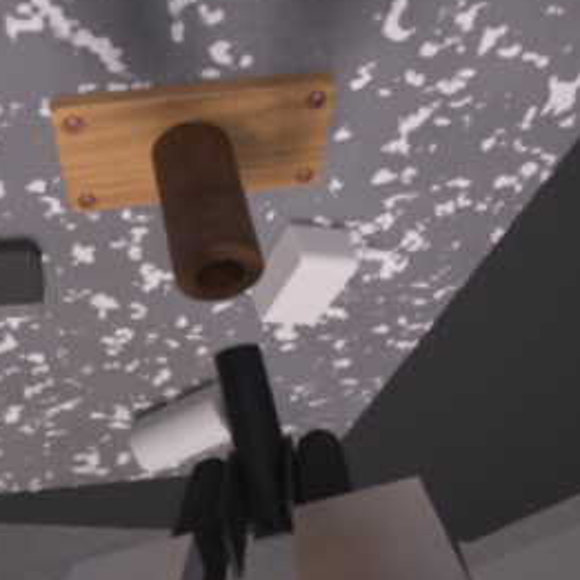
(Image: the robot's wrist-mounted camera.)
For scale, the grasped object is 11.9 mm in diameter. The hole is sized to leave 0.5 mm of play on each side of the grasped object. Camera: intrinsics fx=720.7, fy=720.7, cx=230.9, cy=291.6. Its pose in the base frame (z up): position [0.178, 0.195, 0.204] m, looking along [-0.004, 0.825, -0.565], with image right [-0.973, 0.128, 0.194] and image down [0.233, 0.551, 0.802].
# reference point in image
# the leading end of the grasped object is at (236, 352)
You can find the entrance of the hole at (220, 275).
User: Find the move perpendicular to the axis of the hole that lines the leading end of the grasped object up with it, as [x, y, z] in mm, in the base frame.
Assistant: [-0.4, 0.1, 0.0]

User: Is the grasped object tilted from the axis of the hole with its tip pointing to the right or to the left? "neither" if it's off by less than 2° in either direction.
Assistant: neither

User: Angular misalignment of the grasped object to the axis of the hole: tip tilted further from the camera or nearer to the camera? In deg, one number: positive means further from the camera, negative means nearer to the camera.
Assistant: -12

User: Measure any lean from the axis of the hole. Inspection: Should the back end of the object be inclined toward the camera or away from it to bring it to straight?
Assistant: The back end should be inclined 12° toward the camera.

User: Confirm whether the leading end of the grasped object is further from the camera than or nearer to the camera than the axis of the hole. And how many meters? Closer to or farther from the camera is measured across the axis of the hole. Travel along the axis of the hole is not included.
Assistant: 0.000 m

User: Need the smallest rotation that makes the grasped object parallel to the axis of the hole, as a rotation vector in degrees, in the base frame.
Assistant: [12, 0, 0]

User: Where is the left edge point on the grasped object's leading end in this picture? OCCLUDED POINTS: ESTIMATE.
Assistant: (212, 358)

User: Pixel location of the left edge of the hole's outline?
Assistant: (196, 281)

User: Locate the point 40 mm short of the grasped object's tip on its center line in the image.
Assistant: (277, 522)

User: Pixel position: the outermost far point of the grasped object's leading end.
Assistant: (238, 359)

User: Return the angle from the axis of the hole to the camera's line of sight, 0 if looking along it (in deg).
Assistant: 54°

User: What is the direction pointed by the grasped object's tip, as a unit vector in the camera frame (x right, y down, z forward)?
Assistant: [-0.22, -0.90, 0.38]
